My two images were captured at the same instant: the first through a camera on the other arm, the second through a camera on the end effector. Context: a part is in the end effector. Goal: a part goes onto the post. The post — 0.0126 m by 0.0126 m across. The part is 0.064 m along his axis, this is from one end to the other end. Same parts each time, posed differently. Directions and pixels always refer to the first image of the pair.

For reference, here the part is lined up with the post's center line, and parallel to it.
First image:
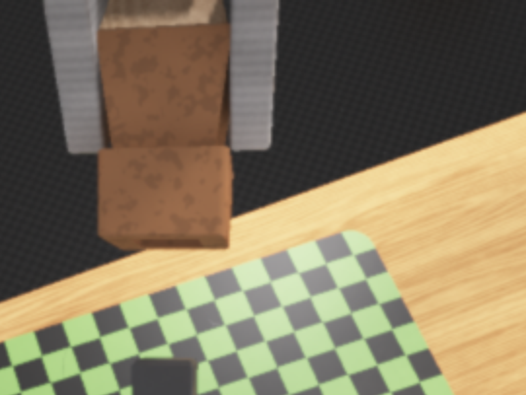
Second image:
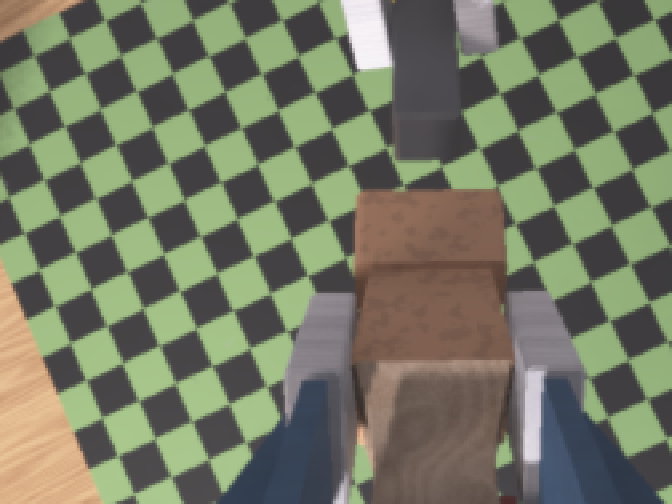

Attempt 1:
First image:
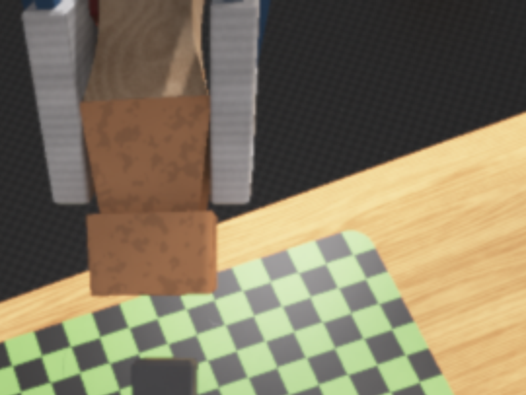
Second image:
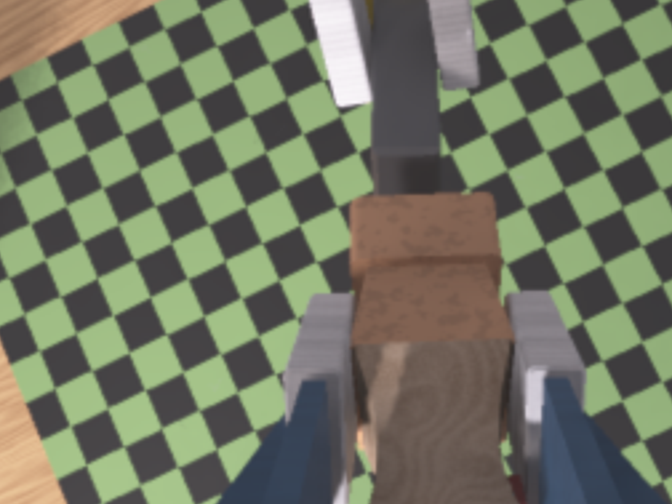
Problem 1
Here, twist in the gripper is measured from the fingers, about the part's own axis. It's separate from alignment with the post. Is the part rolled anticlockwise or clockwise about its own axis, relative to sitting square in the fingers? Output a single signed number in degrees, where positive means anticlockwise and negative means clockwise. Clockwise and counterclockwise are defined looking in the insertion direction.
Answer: 0
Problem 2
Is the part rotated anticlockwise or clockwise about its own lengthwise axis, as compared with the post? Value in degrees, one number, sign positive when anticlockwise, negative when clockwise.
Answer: 0
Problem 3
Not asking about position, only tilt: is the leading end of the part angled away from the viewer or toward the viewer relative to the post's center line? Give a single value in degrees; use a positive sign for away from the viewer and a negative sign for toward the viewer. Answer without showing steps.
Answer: +5
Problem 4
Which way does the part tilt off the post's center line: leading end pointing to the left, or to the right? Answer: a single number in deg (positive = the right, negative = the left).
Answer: +2
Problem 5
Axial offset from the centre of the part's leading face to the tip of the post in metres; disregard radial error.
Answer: 0.0133 m

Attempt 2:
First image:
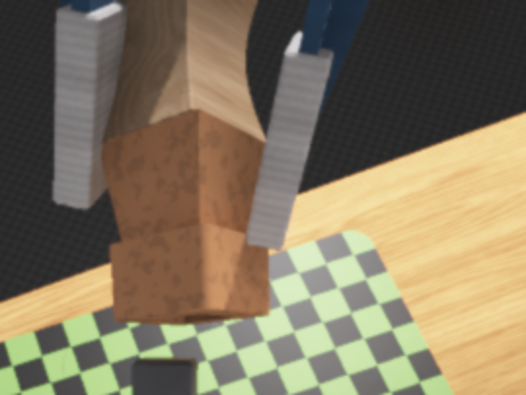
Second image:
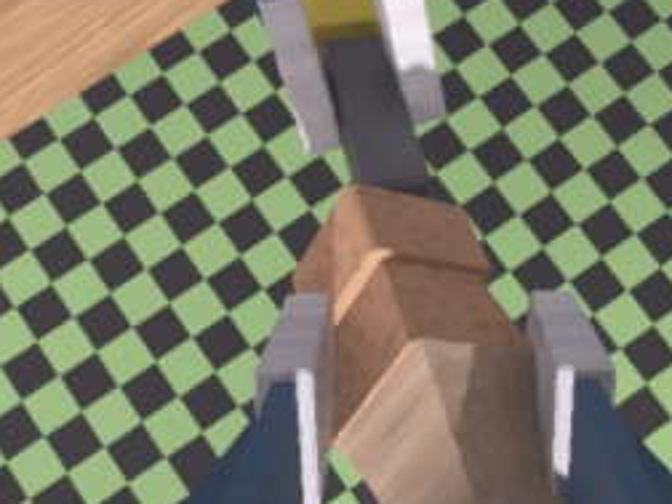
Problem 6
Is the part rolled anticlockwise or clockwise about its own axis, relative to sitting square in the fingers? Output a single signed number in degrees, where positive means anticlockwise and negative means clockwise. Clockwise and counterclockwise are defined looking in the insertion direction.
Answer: -31
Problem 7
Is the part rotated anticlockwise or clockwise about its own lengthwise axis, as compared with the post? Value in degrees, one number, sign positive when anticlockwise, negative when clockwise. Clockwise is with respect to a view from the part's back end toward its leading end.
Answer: -31
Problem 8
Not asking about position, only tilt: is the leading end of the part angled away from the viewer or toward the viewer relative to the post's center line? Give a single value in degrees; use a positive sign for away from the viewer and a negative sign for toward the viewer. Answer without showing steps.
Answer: -5
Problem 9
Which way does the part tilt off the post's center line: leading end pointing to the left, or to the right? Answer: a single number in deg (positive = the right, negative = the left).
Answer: +4
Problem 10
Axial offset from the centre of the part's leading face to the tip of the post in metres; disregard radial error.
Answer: 0.0081 m

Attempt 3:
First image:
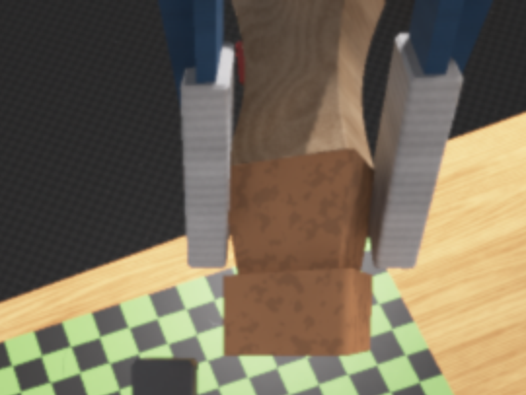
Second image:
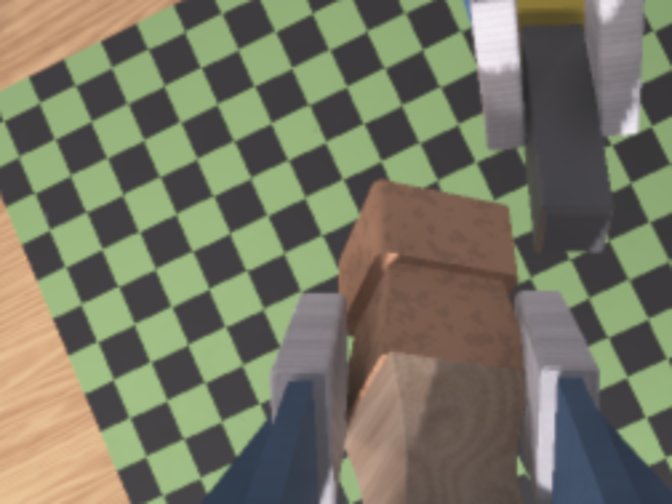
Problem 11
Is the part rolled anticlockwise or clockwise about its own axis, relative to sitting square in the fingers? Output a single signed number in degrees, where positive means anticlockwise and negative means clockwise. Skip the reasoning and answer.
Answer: -19
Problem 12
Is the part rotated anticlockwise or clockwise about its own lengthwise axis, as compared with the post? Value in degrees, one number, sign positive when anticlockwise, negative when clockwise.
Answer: -19
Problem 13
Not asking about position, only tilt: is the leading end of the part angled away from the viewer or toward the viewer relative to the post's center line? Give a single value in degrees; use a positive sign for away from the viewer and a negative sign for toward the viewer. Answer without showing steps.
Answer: 0
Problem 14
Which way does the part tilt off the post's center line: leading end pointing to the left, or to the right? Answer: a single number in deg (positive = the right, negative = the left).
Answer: +2
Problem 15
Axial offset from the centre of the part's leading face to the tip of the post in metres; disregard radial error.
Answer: 0.0016 m

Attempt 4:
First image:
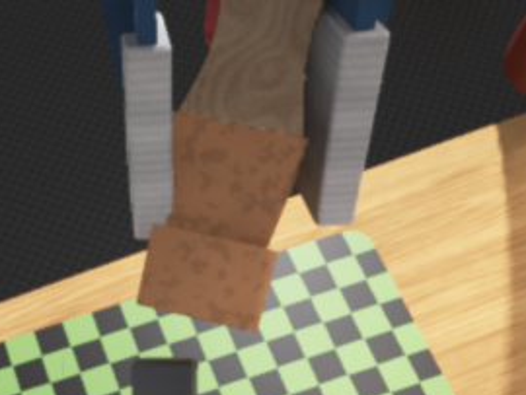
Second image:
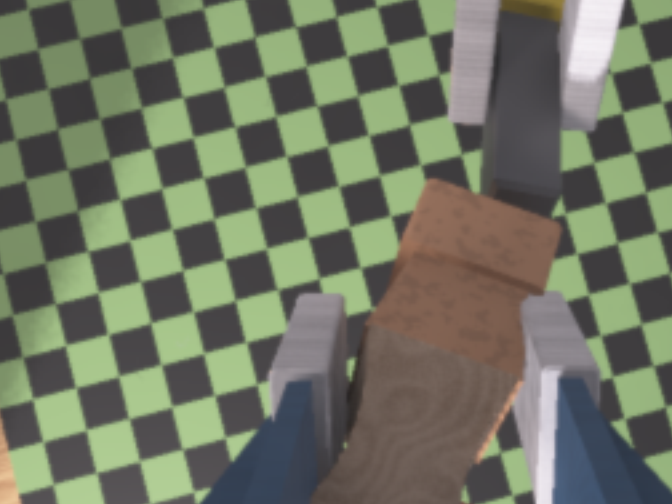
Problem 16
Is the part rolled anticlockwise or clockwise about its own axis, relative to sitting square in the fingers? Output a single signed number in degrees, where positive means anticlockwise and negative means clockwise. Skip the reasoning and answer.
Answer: -12
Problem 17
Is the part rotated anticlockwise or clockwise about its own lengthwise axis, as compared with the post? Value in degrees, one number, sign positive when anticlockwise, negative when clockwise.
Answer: -1
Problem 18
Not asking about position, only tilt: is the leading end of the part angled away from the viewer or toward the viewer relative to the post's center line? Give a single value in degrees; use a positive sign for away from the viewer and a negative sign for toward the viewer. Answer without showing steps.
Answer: +3
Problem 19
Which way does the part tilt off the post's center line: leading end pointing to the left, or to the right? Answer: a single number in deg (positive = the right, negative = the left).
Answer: -12
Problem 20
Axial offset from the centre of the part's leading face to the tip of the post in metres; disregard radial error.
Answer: 0.0084 m
